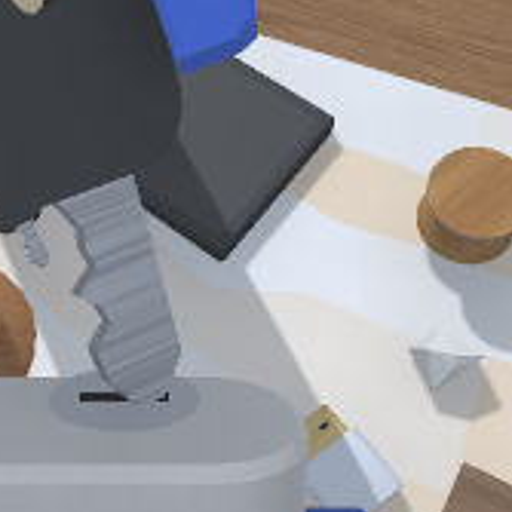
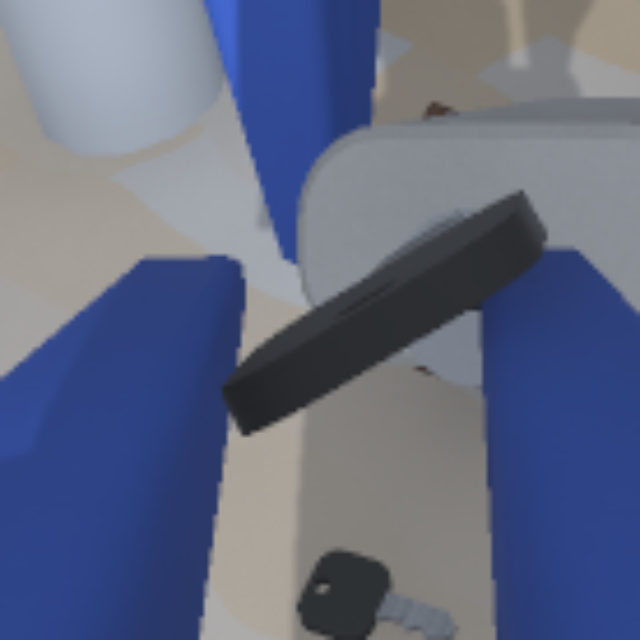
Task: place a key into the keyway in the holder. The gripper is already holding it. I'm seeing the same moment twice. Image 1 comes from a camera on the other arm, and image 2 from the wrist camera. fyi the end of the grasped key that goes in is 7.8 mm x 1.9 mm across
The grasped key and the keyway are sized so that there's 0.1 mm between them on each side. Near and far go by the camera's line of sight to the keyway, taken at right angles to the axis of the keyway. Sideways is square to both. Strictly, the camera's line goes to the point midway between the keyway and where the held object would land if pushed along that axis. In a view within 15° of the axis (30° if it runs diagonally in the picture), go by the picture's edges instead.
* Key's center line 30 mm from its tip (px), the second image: (388, 308)
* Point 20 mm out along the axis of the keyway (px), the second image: (373, 348)
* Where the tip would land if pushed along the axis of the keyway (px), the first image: (147, 420)
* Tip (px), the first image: (147, 399)
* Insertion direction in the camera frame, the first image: [0.00, 0.96, 0.28]
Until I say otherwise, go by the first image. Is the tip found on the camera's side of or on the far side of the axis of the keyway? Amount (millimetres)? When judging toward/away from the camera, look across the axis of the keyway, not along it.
Camera's side, 4.8 mm
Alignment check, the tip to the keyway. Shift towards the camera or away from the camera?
Away
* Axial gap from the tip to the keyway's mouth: 2.0 mm
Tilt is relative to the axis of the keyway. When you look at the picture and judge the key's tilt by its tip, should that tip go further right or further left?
The tip should go further left.
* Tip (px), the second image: (436, 239)
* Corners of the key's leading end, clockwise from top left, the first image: (130, 401), (153, 390), (164, 396), (140, 407)
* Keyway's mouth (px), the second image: (470, 297)
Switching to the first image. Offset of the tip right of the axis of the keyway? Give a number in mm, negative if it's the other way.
2.0
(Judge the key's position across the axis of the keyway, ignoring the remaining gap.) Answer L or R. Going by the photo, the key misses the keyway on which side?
R
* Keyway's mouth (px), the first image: (124, 397)
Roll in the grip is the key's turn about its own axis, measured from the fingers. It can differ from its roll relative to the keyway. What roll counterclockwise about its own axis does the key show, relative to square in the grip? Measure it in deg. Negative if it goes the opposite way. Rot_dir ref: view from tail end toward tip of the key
29.2
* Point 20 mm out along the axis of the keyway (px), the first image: (121, 178)
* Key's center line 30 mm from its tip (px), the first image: (44, 48)
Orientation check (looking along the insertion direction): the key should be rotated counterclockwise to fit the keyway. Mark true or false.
False
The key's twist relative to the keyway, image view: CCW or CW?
CCW
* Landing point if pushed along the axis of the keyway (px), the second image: (444, 235)
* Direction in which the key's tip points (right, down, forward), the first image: [0.26, 0.93, 0.27]
